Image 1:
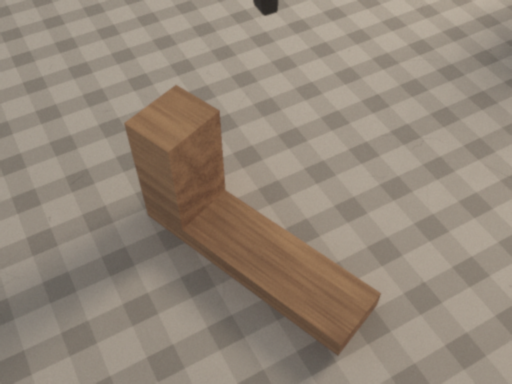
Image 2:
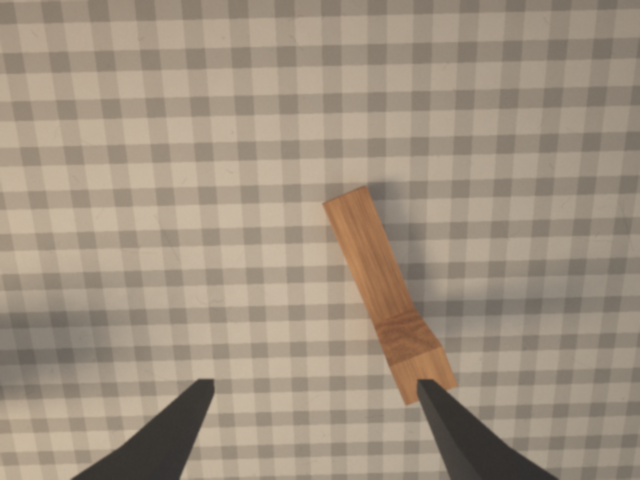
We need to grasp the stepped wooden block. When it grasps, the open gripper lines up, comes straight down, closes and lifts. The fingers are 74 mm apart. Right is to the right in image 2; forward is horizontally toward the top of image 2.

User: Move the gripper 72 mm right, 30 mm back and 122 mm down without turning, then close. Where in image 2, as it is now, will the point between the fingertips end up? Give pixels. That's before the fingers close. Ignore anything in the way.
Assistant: [414, 322]

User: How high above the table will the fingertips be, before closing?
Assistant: 27 mm

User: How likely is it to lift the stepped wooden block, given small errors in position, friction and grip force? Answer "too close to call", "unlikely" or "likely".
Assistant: likely

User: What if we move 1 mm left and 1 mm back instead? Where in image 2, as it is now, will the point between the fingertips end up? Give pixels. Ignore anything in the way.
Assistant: [312, 386]

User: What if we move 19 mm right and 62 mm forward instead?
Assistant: [372, 215]

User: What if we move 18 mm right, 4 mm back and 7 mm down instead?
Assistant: [361, 384]

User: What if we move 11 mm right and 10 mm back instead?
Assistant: [346, 410]

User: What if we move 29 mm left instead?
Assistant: [237, 385]

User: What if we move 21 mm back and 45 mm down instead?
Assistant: [316, 370]

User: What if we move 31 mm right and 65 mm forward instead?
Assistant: [407, 206]

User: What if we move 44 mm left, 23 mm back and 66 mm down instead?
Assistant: [238, 351]
